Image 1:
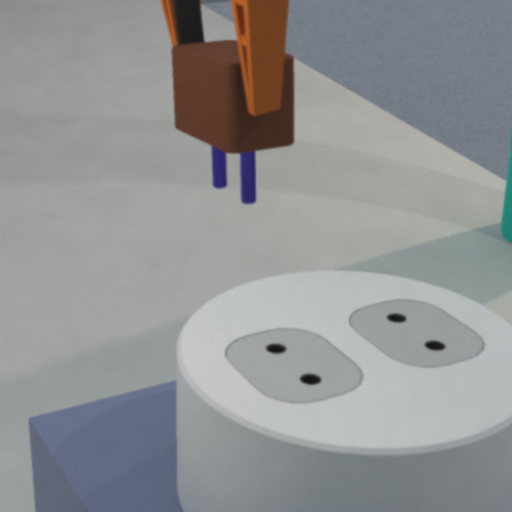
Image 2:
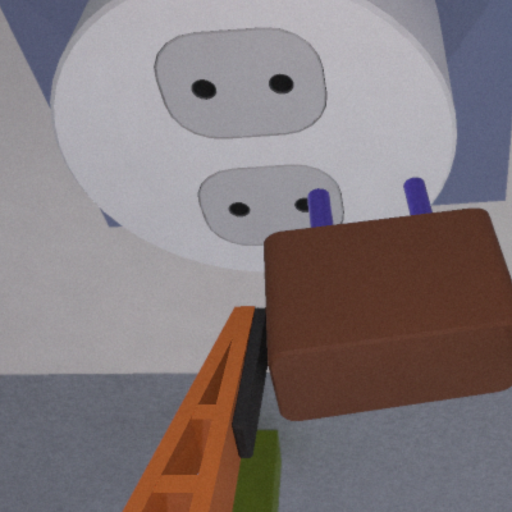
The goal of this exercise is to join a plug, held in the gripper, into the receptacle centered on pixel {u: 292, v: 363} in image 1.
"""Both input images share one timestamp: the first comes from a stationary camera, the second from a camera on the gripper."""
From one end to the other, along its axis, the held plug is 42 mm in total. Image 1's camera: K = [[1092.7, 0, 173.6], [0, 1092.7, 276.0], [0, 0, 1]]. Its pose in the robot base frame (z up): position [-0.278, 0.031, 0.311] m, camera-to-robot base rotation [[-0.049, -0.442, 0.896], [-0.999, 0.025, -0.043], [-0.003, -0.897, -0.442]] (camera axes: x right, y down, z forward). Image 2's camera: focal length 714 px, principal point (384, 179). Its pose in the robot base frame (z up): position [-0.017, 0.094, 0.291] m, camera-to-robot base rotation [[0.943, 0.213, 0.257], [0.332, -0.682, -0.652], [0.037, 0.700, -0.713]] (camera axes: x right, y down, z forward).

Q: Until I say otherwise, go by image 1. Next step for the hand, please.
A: Tilt the plug's rear end 3° to the right and 6° toward the viewer, pivoting on its tip. Turn it 2° anticlockwise, as seen from its rear end. Shift the plug 18.7 mm to the right and 23.5 mm toward the viewer. Then push it straight in.
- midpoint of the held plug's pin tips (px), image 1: (234, 194)
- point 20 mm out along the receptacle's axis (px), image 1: (296, 301)
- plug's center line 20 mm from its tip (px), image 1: (232, 127)
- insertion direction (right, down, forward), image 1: [0.00, 0.90, 0.44]
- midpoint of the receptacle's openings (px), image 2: (242, 86)
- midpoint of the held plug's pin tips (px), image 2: (366, 188)
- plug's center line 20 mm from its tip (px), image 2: (380, 267)
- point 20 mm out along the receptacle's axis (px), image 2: (233, 141)
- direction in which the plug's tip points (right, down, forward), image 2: [-0.15, -0.69, 0.71]
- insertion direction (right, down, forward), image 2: [-0.04, -0.70, 0.71]
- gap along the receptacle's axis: 42.0 mm
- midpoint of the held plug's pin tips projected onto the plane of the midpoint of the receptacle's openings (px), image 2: (362, 64)
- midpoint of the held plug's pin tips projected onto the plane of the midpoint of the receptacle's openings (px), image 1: (231, 321)
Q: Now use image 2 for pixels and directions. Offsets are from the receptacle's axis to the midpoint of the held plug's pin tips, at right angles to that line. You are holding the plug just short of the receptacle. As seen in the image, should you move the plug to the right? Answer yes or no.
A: No
